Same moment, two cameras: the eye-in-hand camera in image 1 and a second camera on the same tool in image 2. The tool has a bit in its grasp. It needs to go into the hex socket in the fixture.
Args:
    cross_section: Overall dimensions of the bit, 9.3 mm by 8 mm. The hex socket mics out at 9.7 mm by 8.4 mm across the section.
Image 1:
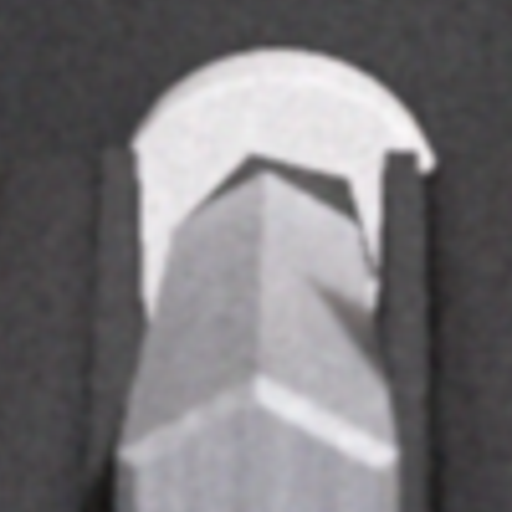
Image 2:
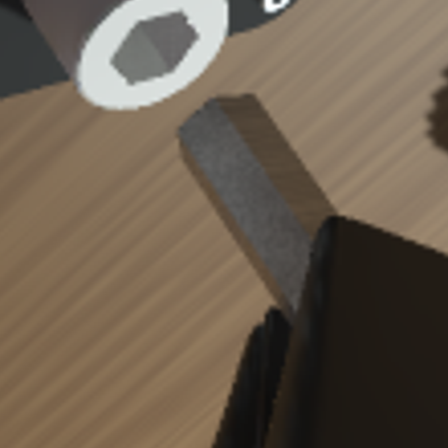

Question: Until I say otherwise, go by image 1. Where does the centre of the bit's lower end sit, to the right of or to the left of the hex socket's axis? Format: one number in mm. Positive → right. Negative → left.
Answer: -0.5
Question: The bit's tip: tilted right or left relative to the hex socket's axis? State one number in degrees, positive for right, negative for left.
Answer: 0
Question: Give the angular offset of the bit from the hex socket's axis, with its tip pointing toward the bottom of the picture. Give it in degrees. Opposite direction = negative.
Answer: 0
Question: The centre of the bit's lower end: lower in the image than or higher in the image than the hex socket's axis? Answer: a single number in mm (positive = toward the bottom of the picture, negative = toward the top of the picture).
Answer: -0.5
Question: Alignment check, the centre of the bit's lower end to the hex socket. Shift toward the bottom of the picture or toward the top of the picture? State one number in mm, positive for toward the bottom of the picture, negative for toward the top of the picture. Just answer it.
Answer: +0.5
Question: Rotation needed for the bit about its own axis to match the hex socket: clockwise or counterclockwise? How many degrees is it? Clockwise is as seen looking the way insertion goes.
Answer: 16° counterclockwise
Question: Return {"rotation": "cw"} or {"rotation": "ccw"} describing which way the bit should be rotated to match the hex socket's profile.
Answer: {"rotation": "ccw"}
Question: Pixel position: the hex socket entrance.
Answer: (277, 250)
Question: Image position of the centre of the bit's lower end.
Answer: (265, 276)
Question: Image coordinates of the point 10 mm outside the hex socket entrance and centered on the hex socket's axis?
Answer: (277, 285)
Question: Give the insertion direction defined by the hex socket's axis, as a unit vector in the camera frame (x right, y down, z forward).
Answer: [0.01, -0.22, 0.98]
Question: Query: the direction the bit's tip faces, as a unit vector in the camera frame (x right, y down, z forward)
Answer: [0.01, -0.23, 0.97]
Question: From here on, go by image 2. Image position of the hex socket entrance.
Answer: (154, 48)
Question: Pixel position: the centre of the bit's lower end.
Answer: (215, 123)
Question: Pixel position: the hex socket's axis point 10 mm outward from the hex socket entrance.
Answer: (206, 124)
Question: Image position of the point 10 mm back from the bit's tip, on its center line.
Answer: (269, 203)
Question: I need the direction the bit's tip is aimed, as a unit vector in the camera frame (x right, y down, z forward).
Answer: [-0.53, -0.78, 0.32]
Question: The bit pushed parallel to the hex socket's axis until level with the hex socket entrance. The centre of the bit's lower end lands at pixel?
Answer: (160, 44)
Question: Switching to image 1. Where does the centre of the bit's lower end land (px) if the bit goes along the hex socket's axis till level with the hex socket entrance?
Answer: (266, 240)
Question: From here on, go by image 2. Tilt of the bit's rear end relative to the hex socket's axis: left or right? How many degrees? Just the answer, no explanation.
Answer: 0°
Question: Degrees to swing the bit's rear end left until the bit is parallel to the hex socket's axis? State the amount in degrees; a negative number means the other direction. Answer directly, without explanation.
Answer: 0
